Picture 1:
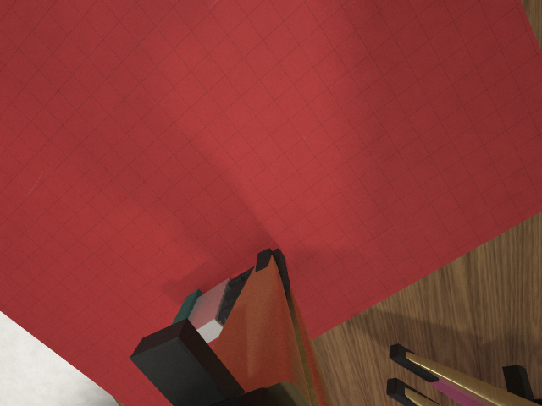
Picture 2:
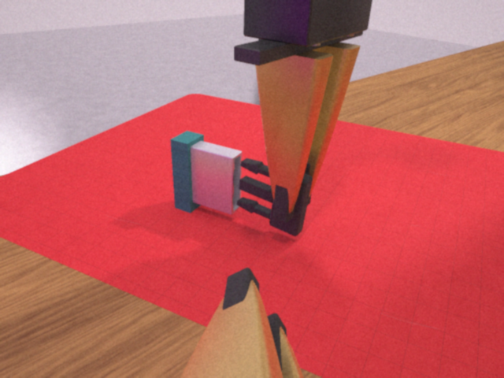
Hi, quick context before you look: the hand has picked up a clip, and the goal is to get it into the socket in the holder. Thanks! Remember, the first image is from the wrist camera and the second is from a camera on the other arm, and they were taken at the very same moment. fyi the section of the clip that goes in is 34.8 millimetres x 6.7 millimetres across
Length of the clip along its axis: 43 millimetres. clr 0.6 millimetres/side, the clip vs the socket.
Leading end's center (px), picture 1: [228, 299]
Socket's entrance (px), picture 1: [227, 301]
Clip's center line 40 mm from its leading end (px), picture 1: [280, 268]
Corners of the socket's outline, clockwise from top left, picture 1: [229, 280], [236, 288], [225, 327], [217, 318]
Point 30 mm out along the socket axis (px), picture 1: [264, 279]
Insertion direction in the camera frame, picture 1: [-0.80, 0.56, 0.20]
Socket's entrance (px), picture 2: [237, 183]
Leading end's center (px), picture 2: [241, 182]
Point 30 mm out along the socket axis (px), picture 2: [281, 196]
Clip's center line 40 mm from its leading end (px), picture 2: [299, 206]
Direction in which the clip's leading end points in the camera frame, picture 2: [-0.84, -0.35, 0.41]
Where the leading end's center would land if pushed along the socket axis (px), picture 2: [238, 181]
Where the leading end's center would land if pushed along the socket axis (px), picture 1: [225, 300]

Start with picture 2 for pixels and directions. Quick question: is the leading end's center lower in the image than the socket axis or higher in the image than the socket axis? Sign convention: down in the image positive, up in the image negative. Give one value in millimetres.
-1.9

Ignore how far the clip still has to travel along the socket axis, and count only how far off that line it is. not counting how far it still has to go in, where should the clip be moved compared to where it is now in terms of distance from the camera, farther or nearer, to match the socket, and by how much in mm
nearer, 1.3 mm

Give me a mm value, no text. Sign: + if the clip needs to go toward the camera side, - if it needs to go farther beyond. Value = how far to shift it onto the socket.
1.3

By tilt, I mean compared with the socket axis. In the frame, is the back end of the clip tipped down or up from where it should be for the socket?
down

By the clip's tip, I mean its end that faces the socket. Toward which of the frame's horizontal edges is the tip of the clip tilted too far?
Toward the top edge
